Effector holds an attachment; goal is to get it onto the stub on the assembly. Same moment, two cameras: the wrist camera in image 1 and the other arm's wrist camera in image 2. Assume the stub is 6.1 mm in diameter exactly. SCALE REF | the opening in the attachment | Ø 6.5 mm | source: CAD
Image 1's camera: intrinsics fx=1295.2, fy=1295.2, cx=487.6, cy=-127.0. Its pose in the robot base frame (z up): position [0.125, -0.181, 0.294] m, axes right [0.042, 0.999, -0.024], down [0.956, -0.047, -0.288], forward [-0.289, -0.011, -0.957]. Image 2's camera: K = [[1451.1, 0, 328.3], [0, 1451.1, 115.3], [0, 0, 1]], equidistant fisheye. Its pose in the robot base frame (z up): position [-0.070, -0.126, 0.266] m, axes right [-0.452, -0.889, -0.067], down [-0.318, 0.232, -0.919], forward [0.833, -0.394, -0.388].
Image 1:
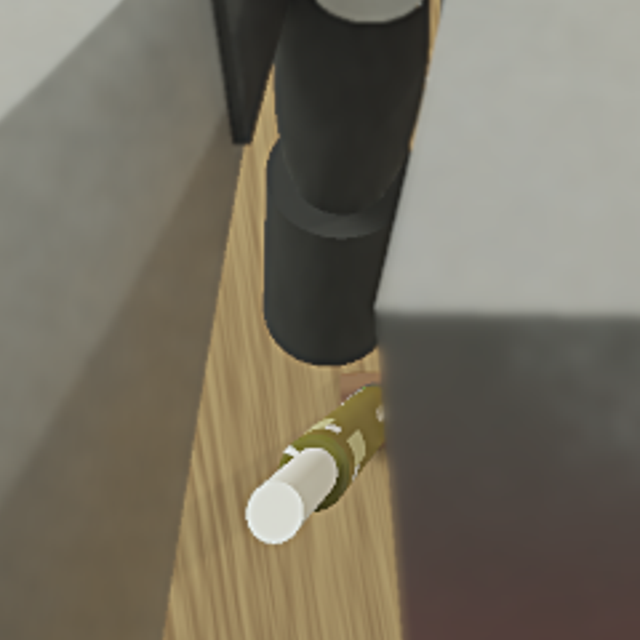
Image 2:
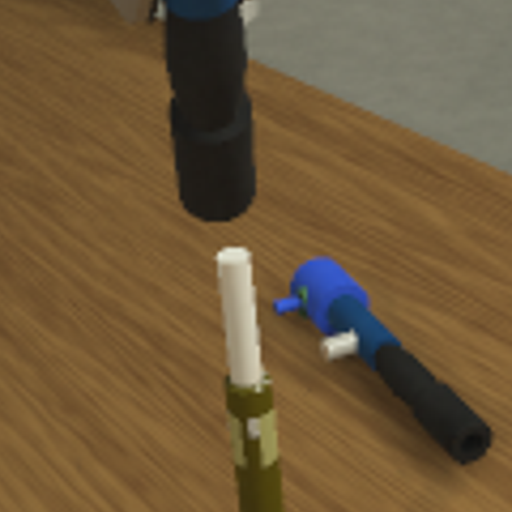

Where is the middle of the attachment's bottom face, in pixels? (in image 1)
(330, 304)
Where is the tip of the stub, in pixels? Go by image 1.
(274, 512)
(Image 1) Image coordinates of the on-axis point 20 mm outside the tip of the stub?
(235, 552)
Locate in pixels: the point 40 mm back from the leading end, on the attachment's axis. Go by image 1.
(354, 31)
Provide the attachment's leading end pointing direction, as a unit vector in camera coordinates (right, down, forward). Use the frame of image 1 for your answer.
[-0.13, 0.73, 0.68]
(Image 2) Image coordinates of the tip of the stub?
(232, 255)
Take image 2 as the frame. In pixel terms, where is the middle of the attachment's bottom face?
(217, 190)
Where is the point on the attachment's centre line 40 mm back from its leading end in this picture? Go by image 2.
(203, 32)
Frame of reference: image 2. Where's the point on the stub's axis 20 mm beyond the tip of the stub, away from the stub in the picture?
(222, 155)
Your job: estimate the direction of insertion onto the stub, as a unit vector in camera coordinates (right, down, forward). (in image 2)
[0.07, 0.92, 0.39]
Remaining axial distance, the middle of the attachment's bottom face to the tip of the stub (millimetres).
24 mm
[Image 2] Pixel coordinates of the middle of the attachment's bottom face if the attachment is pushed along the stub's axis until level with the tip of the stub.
(232, 320)
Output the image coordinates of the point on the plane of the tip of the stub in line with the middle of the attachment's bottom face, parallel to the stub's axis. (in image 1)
(360, 298)
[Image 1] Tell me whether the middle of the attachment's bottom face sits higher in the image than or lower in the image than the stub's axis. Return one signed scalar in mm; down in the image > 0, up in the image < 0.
-22
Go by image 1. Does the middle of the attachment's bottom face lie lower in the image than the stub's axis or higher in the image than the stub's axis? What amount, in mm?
higher, 22 mm
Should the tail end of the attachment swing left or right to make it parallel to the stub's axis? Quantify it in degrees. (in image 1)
left, 8.5°
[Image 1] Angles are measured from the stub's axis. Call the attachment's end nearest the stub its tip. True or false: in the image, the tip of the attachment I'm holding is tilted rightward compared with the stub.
False
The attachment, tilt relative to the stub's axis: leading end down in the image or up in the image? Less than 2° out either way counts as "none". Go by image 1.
down
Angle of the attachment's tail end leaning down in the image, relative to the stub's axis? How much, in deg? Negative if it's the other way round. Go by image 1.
-30.0
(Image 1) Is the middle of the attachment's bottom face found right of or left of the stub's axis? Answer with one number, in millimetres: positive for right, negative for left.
9
